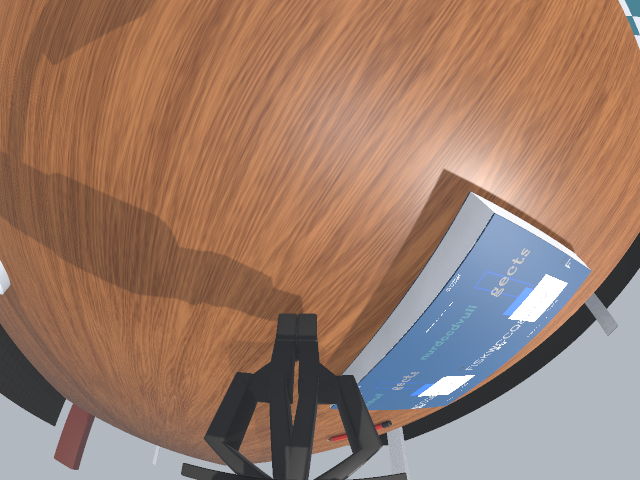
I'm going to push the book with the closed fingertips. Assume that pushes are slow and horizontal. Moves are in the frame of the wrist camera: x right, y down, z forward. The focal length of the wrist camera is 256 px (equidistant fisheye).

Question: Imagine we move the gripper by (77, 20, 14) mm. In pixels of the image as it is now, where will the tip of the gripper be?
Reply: (420, 342)

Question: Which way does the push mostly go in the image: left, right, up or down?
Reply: right

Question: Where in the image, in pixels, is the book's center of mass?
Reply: (459, 346)

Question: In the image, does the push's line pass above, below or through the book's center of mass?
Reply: Through it

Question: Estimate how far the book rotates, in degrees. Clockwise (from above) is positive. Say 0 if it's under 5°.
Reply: 0

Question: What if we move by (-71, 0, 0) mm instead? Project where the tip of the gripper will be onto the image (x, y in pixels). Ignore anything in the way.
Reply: (182, 317)
